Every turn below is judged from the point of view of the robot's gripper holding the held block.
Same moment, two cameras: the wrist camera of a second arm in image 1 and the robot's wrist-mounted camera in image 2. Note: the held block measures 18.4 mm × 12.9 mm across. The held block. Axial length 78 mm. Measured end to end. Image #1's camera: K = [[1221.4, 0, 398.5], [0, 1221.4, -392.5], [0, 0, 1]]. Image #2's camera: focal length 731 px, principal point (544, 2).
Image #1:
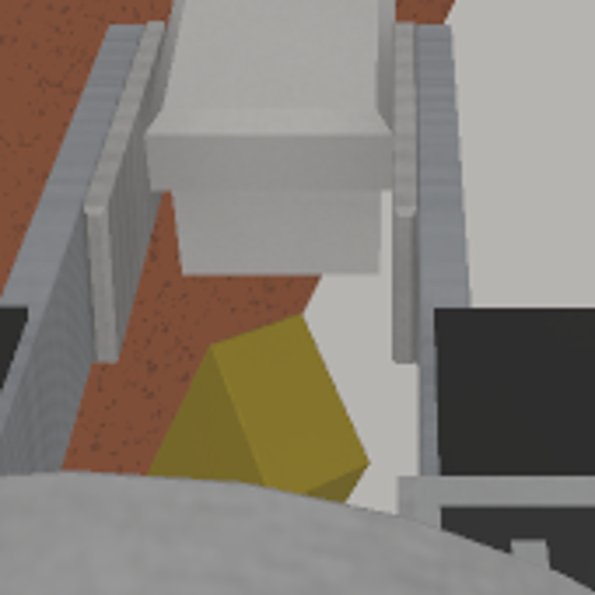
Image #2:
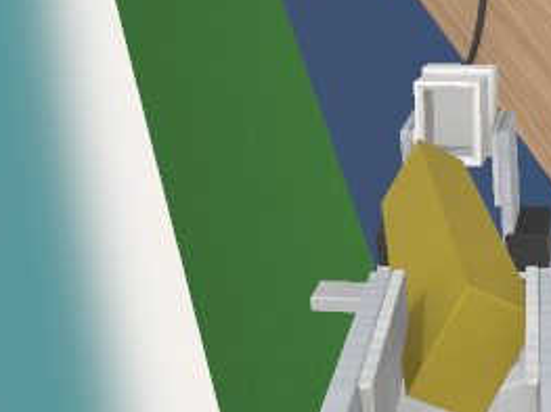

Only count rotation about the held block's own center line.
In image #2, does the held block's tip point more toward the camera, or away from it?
Away

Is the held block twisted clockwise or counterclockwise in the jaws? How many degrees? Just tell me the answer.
Clockwise, 32°

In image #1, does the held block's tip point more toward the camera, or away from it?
Toward

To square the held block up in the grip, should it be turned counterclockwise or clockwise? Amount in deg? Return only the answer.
Counterclockwise, 32°
